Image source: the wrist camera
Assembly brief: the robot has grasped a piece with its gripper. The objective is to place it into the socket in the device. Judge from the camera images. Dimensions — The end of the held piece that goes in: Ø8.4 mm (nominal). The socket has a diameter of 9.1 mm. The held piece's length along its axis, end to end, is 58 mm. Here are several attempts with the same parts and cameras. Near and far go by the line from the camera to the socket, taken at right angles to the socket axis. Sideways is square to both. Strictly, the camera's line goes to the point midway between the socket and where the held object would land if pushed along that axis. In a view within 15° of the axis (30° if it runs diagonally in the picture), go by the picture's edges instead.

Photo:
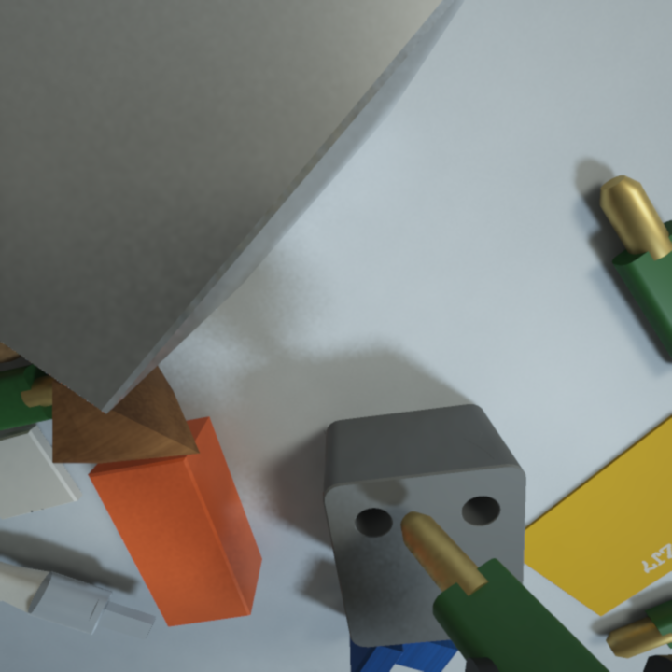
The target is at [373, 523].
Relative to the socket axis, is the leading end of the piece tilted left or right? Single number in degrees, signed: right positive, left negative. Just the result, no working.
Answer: -27

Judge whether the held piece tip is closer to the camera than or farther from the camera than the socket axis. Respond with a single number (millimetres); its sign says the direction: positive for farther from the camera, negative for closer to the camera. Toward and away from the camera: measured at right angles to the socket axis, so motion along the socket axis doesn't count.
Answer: -3.8

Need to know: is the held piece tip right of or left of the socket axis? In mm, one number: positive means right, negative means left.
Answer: 8.5

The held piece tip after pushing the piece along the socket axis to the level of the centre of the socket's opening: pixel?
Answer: [406, 506]

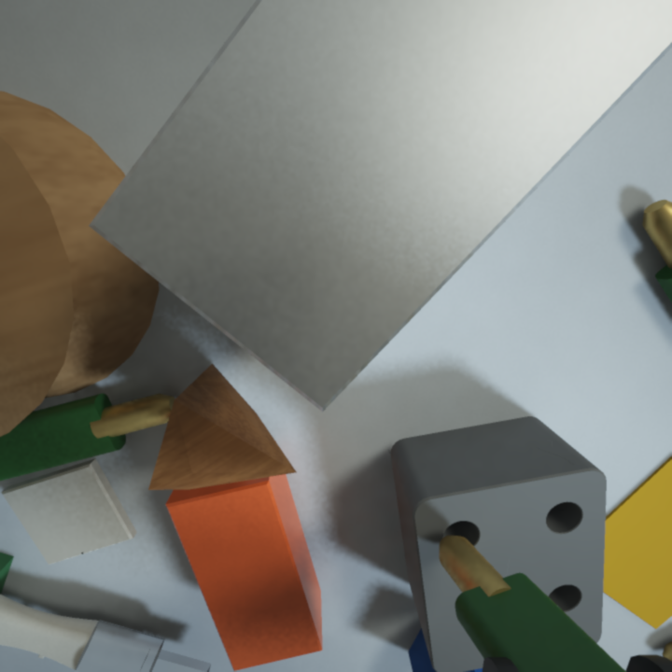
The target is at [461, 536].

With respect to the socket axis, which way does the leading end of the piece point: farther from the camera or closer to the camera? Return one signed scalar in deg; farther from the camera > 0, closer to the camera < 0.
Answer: 7

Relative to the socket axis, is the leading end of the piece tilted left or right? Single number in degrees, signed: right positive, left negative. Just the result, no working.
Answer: -13

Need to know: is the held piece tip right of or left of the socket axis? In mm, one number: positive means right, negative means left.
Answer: -3.7

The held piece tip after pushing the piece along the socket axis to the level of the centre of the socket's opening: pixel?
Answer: [446, 539]

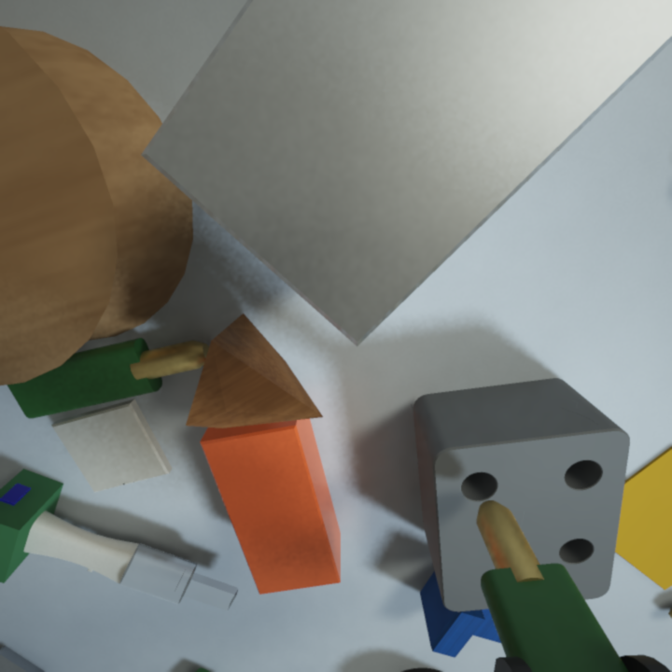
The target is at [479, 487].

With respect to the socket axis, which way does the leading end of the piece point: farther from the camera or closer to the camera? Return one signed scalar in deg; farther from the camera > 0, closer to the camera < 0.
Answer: 0

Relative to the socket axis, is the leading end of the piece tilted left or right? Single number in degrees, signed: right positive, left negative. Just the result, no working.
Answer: 0

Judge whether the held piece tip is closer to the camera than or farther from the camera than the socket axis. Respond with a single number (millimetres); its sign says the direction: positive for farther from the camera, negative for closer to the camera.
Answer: 0.0

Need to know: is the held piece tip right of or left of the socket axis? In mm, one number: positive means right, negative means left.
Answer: 0.0

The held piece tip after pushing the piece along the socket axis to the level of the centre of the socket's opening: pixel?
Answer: [479, 487]

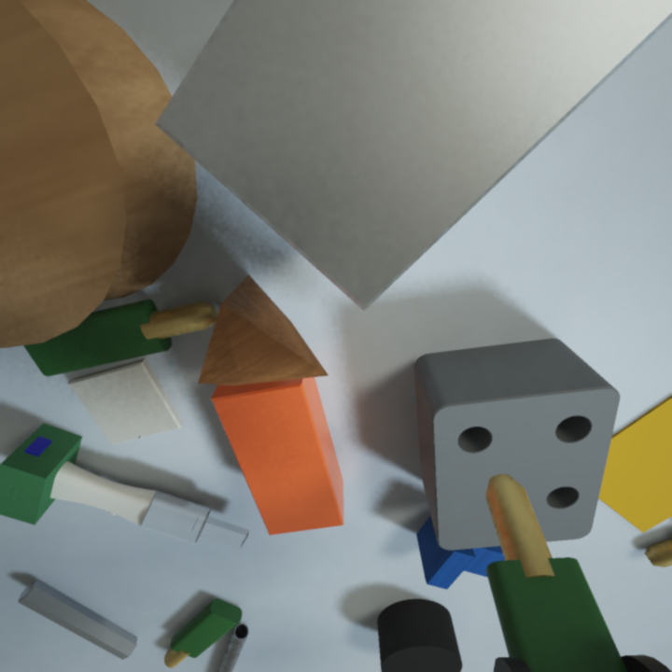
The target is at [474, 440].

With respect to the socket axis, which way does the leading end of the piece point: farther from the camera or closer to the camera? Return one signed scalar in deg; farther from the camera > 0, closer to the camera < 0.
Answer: -10

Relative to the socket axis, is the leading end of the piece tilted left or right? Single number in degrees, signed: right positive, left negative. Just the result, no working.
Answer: 6

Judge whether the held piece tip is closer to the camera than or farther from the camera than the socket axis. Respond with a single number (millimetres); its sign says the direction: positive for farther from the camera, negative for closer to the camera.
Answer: -4.2

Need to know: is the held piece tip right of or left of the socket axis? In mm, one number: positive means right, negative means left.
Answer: 1.5

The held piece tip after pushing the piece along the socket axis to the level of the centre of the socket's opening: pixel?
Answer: [475, 427]

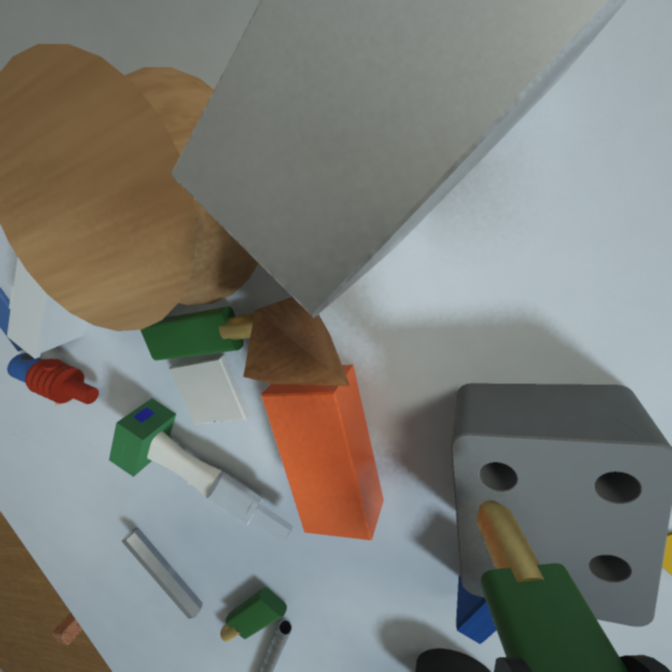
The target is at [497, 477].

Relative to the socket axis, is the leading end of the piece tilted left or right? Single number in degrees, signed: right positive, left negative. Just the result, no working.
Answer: -19

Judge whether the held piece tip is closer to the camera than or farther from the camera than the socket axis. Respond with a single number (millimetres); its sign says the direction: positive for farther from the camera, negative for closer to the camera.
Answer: 0.5

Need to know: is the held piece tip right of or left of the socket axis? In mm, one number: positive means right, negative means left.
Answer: -2.2

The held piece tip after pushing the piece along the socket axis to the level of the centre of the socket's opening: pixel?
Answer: [488, 477]
